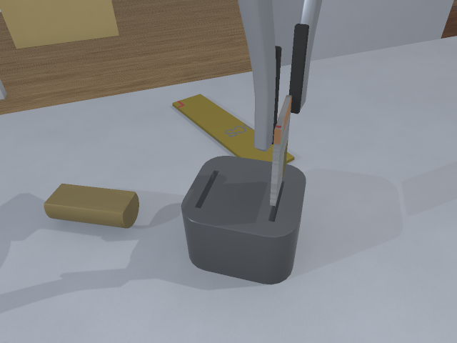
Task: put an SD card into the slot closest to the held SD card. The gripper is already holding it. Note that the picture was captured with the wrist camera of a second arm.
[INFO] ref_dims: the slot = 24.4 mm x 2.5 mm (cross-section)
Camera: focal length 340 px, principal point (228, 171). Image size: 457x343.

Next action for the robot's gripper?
It's lined up and straight, so guide it straight in.
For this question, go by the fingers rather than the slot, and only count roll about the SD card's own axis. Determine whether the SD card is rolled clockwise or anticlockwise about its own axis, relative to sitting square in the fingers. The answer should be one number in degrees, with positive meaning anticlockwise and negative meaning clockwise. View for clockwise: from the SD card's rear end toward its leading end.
13
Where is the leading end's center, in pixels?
(278, 184)
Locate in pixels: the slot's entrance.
(276, 199)
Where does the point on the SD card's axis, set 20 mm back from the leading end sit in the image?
(281, 141)
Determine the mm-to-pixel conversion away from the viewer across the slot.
1.7
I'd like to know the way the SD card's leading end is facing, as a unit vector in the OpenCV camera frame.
[0.03, 0.79, 0.62]
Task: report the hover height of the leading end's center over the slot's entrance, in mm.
7.8
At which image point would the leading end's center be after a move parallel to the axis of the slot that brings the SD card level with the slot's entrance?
(277, 199)
